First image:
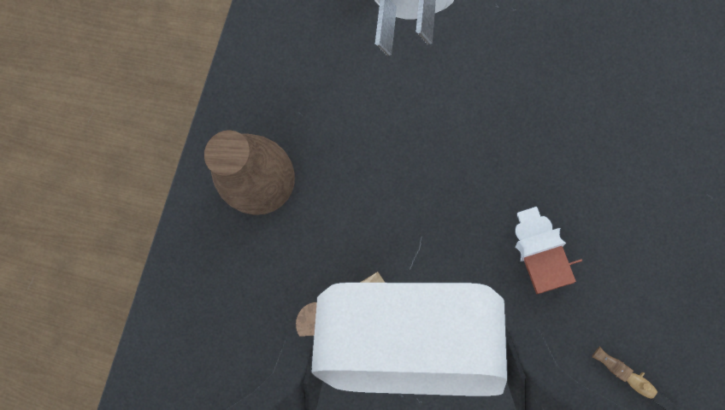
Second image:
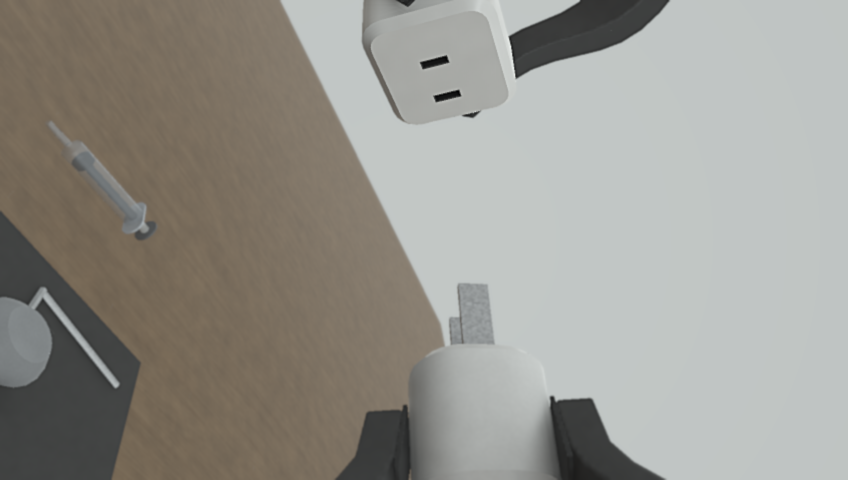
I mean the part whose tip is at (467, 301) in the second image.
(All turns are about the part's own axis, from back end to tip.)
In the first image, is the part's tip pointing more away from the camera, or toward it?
Toward
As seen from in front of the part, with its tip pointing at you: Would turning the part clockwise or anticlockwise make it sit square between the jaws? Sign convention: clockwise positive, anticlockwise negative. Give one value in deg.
12
